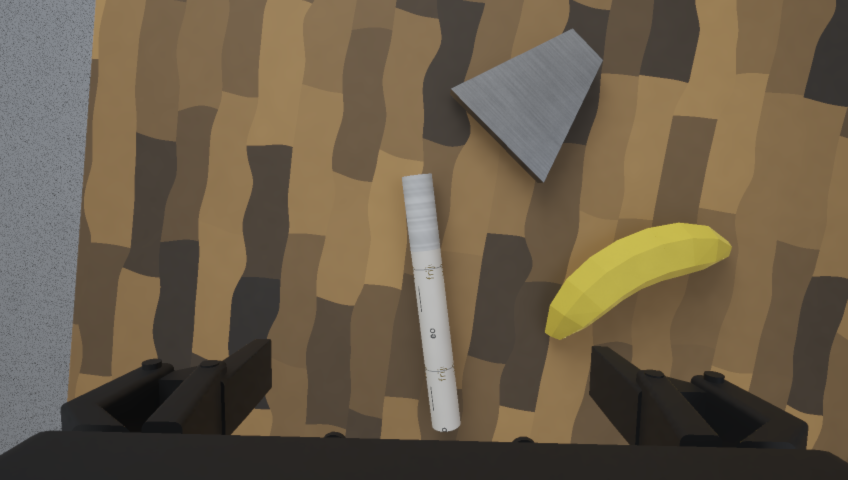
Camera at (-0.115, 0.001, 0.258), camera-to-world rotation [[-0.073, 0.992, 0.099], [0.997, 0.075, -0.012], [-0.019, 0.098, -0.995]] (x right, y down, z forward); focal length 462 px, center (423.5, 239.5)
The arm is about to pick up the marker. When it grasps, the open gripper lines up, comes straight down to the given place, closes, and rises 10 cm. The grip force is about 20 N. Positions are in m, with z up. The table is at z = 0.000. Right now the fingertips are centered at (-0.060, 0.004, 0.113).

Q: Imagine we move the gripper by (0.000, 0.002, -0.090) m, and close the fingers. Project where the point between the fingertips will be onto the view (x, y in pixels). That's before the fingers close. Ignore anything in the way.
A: (435, 302)

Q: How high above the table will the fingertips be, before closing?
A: 0.023 m

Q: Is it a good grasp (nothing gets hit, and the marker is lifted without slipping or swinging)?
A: No.

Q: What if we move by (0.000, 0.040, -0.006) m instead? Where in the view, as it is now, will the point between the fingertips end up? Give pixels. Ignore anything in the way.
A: (548, 369)

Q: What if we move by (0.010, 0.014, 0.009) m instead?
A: (472, 411)

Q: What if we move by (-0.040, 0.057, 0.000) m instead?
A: (620, 257)

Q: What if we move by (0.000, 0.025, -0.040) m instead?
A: (491, 335)

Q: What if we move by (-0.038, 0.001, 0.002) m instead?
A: (443, 252)

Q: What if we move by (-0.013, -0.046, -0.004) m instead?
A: (293, 314)

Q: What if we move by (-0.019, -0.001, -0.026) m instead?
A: (432, 292)
